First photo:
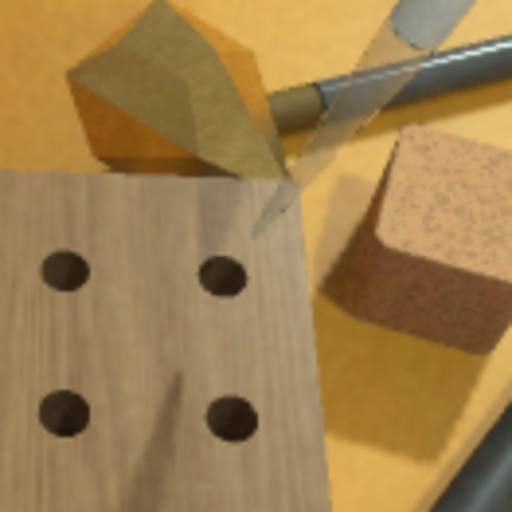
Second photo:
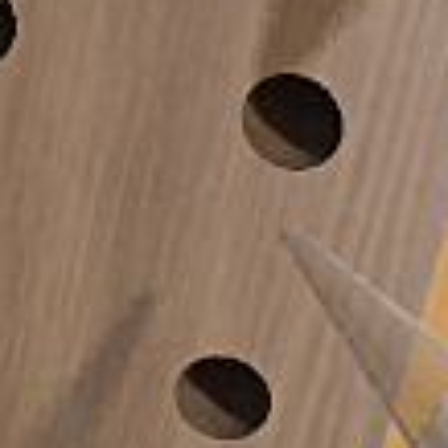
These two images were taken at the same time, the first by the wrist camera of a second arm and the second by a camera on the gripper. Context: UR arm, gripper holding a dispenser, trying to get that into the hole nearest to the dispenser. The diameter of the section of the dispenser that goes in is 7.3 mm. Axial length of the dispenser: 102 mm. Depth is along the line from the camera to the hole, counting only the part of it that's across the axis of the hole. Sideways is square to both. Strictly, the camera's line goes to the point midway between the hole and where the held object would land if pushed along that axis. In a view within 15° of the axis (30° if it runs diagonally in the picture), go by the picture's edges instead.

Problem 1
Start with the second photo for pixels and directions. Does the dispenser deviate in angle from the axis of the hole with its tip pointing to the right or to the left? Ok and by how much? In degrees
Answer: 20° left
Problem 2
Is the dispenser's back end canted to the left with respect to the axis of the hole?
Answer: no
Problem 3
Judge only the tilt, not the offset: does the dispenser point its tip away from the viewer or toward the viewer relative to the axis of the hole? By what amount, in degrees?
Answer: 9° away
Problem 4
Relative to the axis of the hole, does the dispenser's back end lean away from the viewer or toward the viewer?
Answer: toward
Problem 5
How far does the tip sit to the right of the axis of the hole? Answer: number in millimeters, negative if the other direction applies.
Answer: 2
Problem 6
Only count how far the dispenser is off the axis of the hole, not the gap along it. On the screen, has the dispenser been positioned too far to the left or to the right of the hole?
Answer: It has been positioned too far to the right.
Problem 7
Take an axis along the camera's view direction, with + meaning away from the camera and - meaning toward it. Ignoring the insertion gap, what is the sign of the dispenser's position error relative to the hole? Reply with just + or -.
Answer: +
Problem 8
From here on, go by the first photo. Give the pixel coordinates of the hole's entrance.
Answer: (222, 276)
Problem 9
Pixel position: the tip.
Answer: (253, 235)
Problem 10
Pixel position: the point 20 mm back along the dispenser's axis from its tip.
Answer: (326, 142)
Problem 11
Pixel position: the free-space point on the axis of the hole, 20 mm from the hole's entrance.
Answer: (244, 201)
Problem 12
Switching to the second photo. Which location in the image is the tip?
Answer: (289, 233)
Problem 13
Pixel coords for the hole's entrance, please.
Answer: (292, 122)
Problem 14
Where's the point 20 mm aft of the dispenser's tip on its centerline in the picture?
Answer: (373, 327)
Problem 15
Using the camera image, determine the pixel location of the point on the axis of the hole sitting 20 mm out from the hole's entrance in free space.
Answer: (265, 213)
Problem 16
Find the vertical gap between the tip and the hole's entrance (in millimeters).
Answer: 16
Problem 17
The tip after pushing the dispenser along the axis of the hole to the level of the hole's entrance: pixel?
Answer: (308, 162)
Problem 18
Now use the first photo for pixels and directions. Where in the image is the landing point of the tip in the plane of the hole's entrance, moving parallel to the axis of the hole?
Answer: (235, 291)
